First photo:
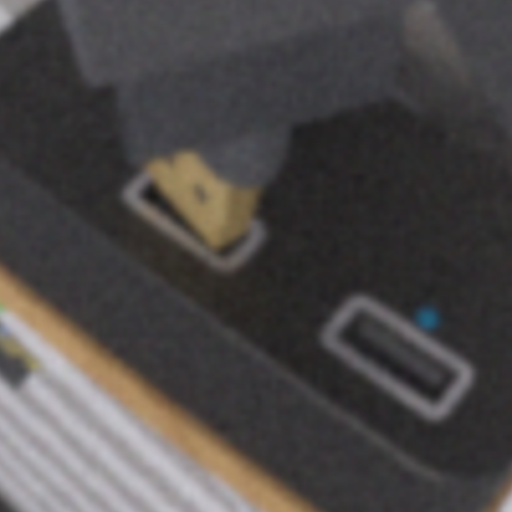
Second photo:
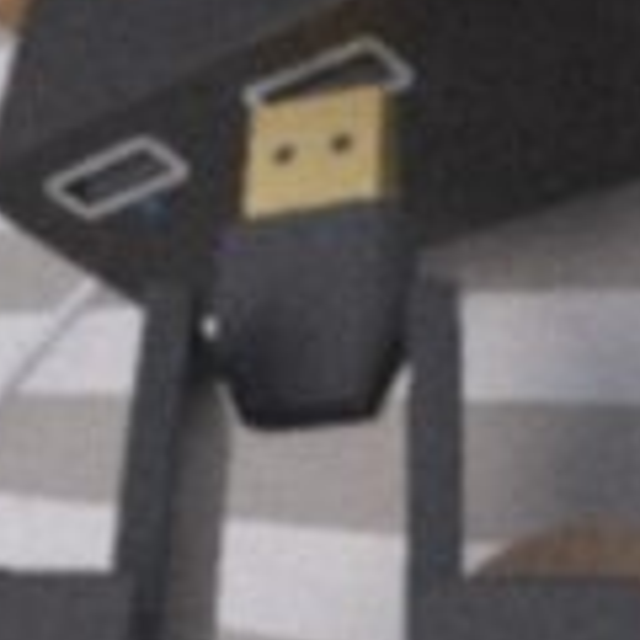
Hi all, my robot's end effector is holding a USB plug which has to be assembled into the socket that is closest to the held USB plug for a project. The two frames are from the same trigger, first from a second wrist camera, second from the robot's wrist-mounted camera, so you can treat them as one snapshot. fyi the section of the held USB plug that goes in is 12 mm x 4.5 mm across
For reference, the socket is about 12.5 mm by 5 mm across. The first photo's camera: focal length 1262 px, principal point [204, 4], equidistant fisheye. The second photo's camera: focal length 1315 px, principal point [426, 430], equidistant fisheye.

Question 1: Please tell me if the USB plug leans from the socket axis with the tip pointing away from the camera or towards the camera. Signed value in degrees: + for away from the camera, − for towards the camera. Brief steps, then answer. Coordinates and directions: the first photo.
If it were straight, the USB plug would be seen about 35° from end-on
It's seen about 36° from end-on
Its back end leans 36 - 35 = 1° away from the camera, so its tip points towards the camera
Answer: -1
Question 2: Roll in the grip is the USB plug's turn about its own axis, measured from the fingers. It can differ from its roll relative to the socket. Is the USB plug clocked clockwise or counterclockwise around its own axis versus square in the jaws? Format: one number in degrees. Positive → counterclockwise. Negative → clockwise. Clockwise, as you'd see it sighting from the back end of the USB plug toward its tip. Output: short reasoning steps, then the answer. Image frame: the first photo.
Across its tip, its midline runs from [161, 159] to [232, 240]
Square in the fingers, that would run from [178, 153] to [215, 246]
So it's rolled about 19° counterclockwise
Answer: 19
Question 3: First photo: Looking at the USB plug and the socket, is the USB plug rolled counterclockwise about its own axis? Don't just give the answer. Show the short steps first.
Across its tip, its midline runs from [161, 159] to [232, 240]
Matched to the socket, that would run from [152, 166] to [242, 232]
So it's rolled about 13° clockwise
Answer: no
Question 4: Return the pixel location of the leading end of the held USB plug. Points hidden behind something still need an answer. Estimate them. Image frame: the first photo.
[196, 199]
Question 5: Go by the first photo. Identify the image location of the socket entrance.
[194, 213]
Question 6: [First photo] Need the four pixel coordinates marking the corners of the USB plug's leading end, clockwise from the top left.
[144, 168], [179, 150], [249, 230], [214, 250]
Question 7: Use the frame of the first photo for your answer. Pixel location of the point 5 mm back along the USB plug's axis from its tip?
[201, 169]
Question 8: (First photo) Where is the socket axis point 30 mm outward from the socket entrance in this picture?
[209, 15]
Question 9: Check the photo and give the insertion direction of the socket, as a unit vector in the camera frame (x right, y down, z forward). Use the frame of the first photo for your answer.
[-0.05, 0.69, 0.72]
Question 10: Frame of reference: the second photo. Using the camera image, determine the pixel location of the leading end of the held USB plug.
[326, 109]
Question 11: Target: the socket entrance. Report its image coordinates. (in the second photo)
[326, 86]
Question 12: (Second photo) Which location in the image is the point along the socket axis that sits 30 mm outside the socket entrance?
[307, 388]
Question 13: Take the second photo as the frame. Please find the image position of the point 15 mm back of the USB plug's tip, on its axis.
[317, 258]
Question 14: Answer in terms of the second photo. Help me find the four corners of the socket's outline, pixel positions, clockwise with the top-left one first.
[254, 95], [370, 45], [401, 77], [287, 124]
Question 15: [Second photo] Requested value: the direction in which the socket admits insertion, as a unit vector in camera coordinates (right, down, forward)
[0.01, -0.90, 0.43]
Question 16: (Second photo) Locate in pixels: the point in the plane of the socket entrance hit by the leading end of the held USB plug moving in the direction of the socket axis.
[328, 87]
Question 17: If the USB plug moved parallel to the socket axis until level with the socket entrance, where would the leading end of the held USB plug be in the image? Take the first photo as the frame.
[195, 212]
